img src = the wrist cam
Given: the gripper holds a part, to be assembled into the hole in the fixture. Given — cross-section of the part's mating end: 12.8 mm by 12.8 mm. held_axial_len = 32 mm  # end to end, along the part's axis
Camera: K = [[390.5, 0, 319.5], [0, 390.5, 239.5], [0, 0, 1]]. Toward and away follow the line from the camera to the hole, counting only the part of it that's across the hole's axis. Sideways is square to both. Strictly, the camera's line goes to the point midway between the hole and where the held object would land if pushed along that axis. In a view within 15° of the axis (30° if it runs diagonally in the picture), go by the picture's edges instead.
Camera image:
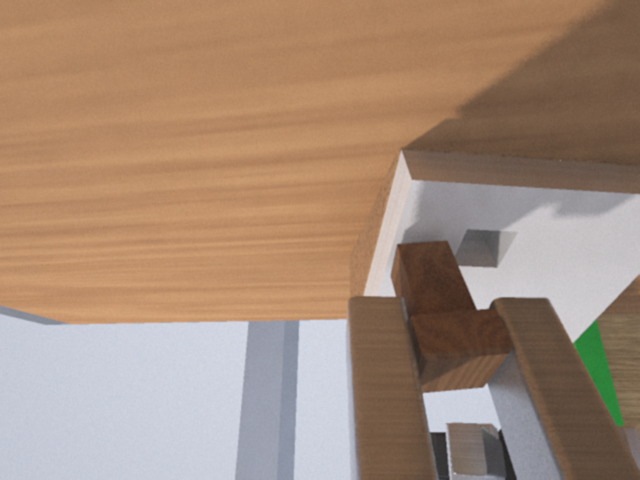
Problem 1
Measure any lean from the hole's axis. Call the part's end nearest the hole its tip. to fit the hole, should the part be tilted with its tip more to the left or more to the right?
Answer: right
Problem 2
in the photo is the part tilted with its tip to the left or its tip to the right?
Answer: left
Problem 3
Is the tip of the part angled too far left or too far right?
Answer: Too far left
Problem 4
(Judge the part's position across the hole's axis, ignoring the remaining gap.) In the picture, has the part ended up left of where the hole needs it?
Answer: Yes
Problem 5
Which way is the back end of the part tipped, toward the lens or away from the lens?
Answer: Away from the lens
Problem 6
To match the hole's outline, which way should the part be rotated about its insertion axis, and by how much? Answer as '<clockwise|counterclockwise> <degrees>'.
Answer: clockwise 5.4
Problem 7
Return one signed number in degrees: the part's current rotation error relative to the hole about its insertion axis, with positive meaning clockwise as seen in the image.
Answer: -5.4
